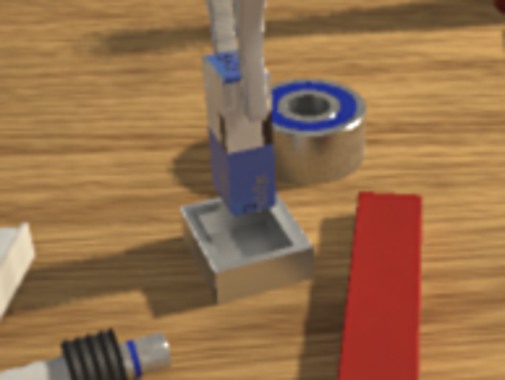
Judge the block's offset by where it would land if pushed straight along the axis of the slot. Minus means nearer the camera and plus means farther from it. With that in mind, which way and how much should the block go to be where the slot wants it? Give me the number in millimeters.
-4.5 mm
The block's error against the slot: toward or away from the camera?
Away
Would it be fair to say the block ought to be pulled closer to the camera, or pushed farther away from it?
pulled
